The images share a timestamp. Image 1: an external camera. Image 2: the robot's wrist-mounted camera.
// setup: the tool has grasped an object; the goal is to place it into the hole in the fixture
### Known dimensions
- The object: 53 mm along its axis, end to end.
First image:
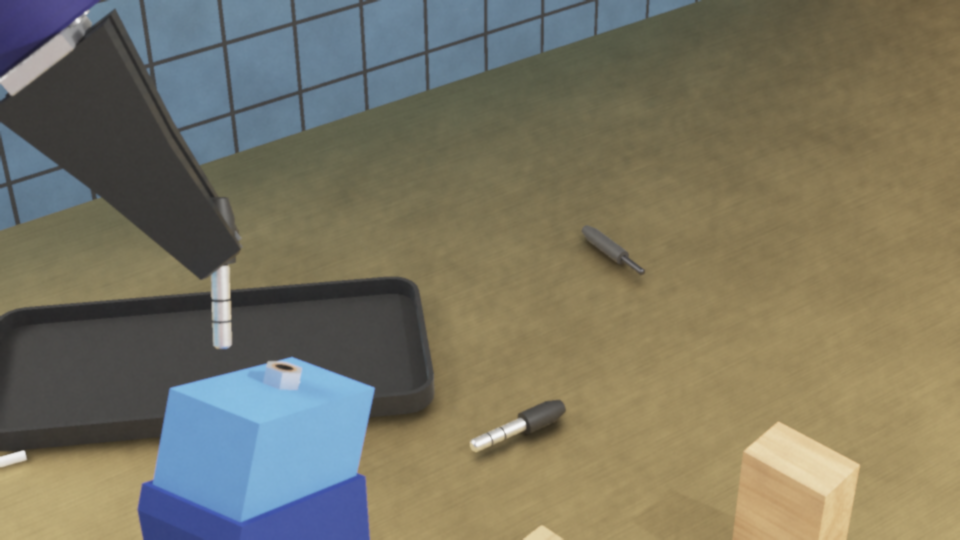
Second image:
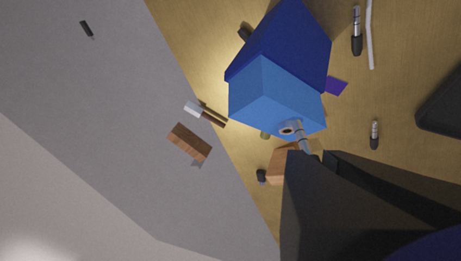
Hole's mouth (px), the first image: (284, 367)
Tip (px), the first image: (222, 347)
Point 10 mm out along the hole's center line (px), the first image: (289, 340)
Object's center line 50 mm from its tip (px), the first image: (218, 205)
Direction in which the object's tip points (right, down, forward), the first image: [0.01, 0.99, 0.13]
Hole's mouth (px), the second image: (287, 131)
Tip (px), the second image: (295, 121)
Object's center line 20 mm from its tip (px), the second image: (304, 145)
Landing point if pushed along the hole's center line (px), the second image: (294, 116)
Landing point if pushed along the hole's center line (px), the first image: (220, 357)
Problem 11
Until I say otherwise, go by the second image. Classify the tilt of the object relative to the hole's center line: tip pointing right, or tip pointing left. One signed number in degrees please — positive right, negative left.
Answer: -10
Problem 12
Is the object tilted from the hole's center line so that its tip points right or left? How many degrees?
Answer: Left, 10 degrees
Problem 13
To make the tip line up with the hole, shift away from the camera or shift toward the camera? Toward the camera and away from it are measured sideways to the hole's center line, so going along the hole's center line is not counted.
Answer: Away
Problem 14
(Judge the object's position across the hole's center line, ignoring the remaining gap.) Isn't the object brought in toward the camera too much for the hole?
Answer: Yes
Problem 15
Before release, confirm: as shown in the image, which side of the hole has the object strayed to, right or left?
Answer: Right
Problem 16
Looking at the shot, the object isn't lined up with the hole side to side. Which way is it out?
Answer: Right
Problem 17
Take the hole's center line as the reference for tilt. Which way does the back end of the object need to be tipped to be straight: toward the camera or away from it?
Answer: The back end needs to be tipped away from the camera.
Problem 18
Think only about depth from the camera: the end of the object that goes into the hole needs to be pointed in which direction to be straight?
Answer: Toward the camera
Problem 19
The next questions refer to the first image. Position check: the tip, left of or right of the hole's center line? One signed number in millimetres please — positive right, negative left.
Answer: -23
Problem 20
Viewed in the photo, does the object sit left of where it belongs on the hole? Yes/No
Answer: Yes
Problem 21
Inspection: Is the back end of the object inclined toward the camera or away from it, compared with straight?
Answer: The back end is inclined 6° away from the camera.
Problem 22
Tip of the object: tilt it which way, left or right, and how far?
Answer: 12° to the left
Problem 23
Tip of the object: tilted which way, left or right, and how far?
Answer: 12° to the right
